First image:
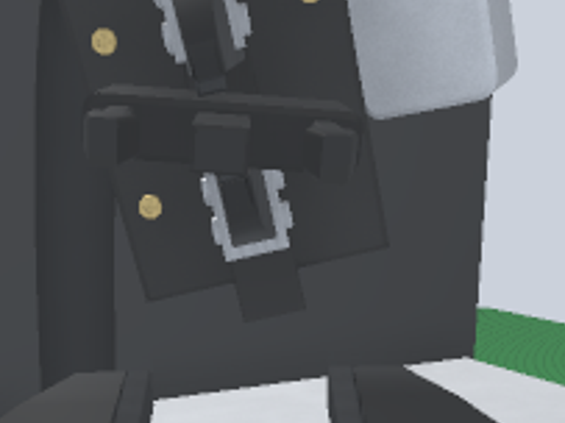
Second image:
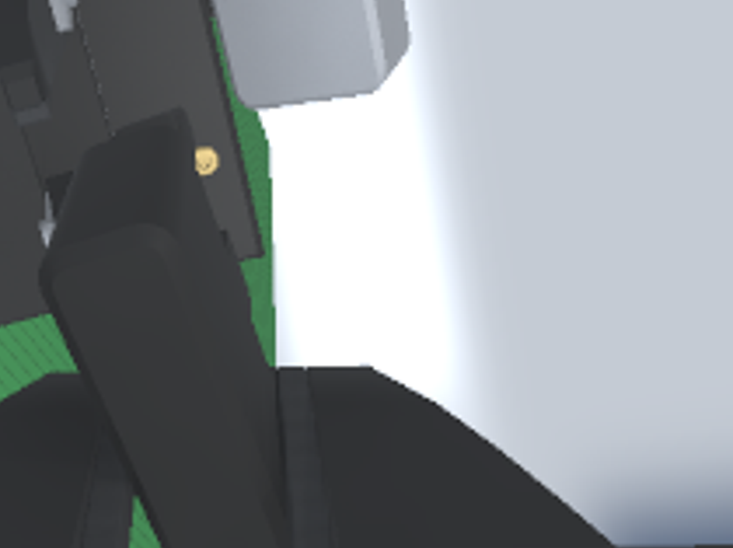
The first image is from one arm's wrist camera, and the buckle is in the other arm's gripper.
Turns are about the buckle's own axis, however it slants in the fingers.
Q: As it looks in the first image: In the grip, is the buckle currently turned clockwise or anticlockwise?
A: clockwise
